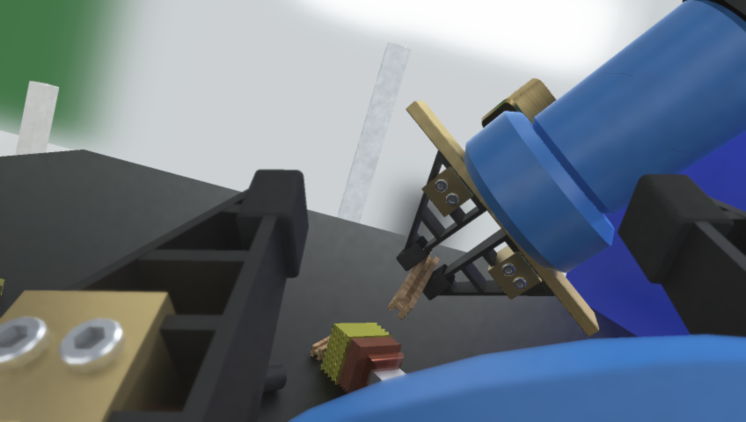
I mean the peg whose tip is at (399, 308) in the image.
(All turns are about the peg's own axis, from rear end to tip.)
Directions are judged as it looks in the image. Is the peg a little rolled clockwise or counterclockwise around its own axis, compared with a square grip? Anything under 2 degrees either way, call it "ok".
counterclockwise
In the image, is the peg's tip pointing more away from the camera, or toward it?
toward
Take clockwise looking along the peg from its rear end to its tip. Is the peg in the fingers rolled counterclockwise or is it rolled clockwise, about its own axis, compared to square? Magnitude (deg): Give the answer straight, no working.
clockwise, 11.9 degrees
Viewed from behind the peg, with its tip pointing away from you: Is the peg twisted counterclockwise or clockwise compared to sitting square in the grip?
clockwise
